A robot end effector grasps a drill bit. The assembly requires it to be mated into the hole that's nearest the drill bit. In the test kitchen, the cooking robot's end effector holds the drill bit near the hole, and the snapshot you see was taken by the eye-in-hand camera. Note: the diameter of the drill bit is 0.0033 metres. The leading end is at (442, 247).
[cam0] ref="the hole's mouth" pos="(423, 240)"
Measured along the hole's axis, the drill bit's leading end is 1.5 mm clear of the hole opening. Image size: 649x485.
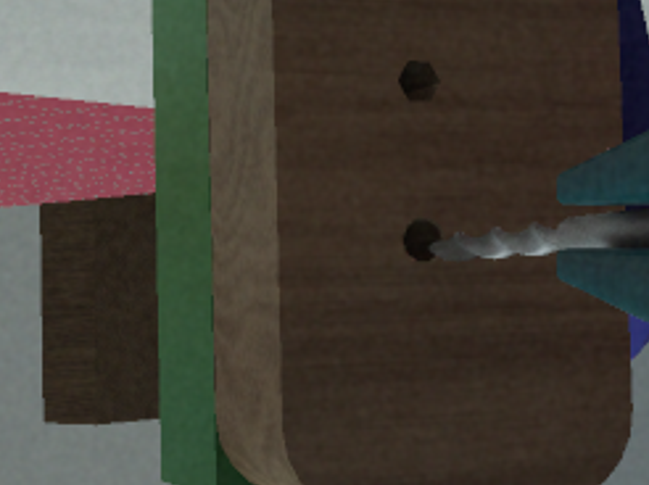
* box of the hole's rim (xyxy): [405, 219, 442, 261]
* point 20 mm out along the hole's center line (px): (509, 229)
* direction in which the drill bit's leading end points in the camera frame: [-0.36, 0.05, 0.93]
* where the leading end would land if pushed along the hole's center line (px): (436, 248)
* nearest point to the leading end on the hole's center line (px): (429, 239)
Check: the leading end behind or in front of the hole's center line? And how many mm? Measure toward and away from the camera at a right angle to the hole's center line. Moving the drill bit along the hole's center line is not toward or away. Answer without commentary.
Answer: behind, 1.4 mm
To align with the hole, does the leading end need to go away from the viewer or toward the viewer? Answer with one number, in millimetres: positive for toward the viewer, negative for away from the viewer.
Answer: 1.4
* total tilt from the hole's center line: 0°
